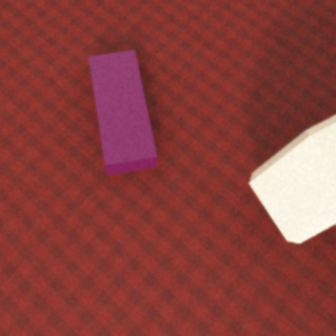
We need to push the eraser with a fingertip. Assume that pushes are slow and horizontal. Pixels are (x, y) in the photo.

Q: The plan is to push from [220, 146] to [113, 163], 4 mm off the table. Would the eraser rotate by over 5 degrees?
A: Yes
